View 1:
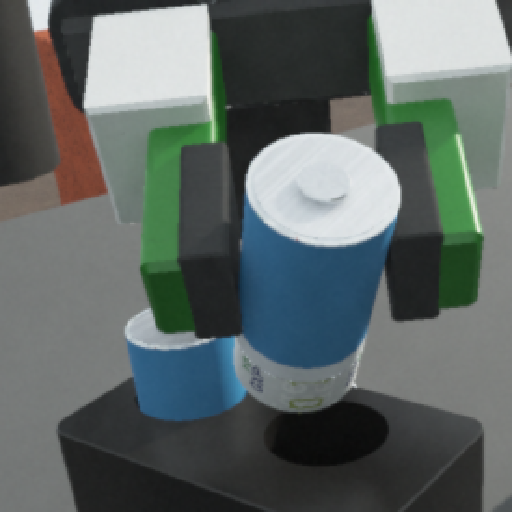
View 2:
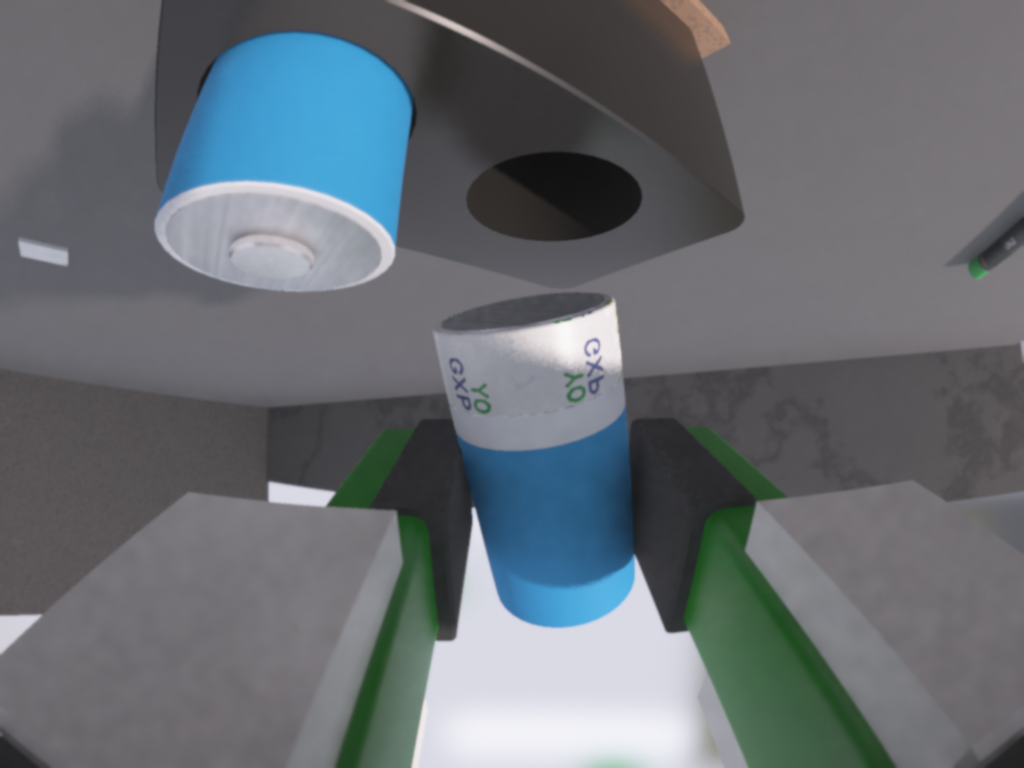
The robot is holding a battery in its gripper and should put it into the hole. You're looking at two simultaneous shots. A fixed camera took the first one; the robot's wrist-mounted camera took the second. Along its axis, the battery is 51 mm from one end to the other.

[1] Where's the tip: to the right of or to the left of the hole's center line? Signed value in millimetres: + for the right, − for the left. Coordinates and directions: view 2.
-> -5

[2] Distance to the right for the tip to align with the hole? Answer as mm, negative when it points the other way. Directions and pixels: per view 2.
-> 5

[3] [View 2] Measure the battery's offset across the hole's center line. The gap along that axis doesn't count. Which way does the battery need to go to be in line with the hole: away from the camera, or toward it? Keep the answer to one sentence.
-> It needs to go away from the camera.

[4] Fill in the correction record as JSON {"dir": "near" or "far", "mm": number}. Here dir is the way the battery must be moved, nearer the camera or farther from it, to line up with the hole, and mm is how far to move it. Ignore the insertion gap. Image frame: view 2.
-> {"dir": "far", "mm": 1}

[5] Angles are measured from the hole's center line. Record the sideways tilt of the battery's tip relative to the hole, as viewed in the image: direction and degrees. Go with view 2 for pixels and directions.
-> Left, 8°

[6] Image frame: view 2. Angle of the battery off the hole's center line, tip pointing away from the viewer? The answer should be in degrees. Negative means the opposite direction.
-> -28
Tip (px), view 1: (295, 361)
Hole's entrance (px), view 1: (326, 431)
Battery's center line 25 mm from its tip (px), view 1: (308, 283)
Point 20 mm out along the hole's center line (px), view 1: (318, 349)
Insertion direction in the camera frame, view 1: [0.10, 0.84, 0.53]
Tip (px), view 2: (522, 308)
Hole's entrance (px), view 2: (554, 203)
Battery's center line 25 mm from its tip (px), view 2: (547, 463)
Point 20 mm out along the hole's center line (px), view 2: (558, 325)
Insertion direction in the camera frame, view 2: [0.00, -0.99, 0.15]
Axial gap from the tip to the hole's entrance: 18 mm
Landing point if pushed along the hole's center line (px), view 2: (521, 201)
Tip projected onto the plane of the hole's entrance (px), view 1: (302, 432)
